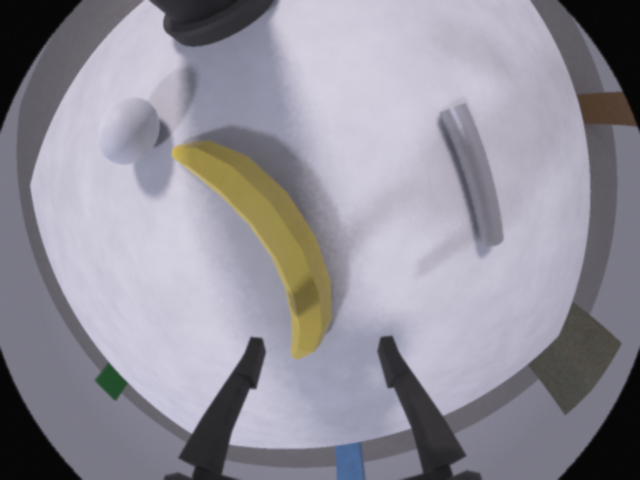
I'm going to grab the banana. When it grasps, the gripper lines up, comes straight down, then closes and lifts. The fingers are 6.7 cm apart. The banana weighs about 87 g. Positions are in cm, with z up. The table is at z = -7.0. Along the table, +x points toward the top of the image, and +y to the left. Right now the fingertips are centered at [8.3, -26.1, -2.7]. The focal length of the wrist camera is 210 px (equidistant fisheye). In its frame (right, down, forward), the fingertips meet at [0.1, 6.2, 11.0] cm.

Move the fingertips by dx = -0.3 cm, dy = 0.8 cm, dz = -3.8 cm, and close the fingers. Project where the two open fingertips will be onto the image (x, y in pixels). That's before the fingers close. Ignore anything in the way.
[265, 311] and [355, 311]

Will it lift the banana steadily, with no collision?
Yes.
